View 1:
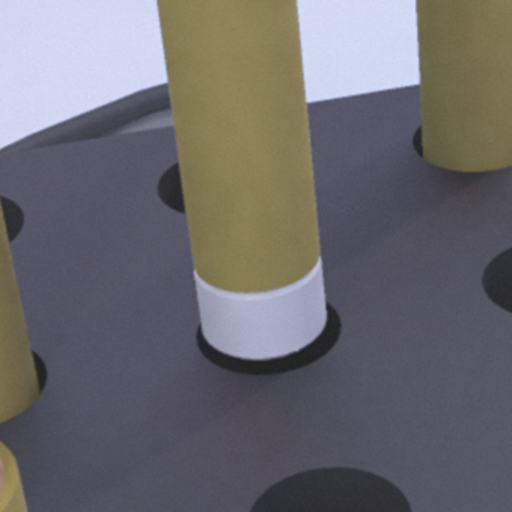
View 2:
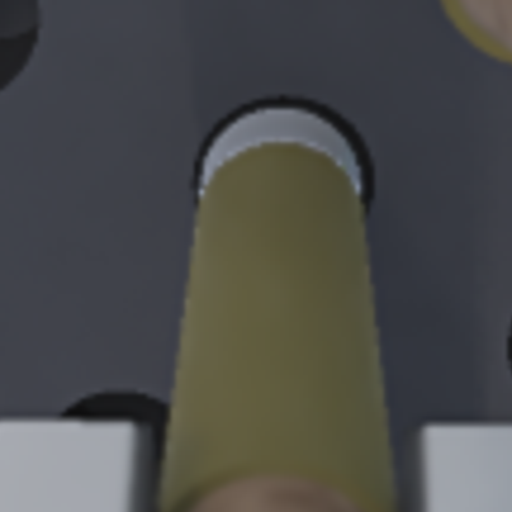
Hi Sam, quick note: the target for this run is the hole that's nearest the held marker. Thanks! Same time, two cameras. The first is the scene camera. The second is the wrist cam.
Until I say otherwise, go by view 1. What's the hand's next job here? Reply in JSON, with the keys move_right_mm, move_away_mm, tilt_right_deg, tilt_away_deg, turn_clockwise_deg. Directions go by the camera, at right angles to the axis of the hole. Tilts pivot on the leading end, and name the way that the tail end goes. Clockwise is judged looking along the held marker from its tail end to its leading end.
{"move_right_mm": 0.5, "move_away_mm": 0.7, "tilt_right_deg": 0, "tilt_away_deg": 0, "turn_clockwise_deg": 0}
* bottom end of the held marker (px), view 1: (264, 327)
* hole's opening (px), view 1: (268, 330)
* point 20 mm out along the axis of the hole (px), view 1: (253, 198)
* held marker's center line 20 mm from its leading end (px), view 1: (249, 193)
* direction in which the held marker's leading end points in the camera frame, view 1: [0.08, 0.80, 0.60]
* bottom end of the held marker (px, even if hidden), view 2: (280, 180)
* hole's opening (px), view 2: (283, 184)
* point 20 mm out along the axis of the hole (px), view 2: (283, 260)
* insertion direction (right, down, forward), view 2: [0.04, -0.46, 0.89]
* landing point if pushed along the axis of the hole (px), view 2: (280, 176)
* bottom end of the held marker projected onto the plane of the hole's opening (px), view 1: (265, 334)
